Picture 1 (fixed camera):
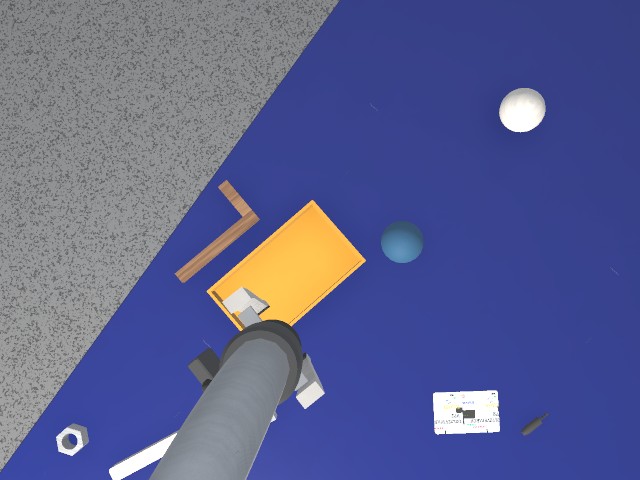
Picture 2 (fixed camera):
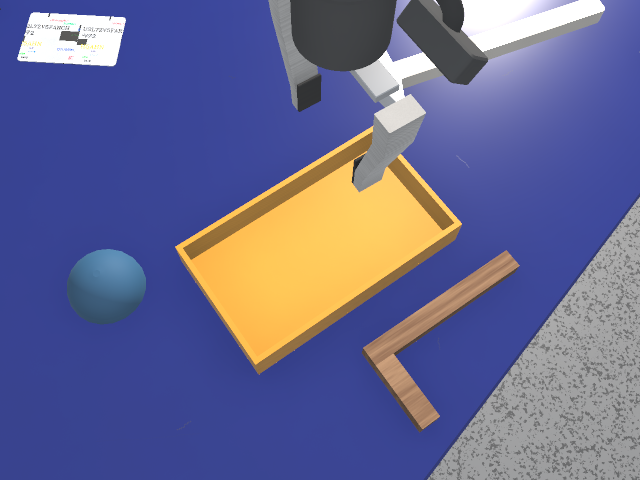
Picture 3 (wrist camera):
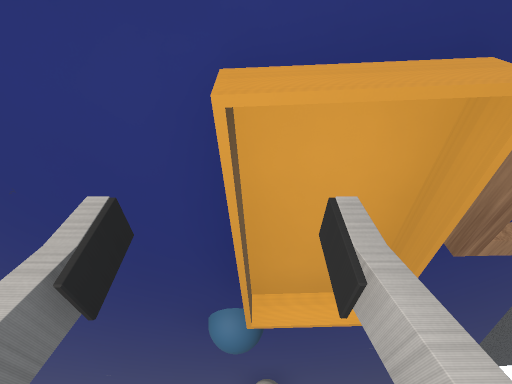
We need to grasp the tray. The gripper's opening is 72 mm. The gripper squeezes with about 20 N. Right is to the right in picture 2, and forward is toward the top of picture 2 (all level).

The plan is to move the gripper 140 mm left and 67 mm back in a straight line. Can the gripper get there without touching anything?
Yes
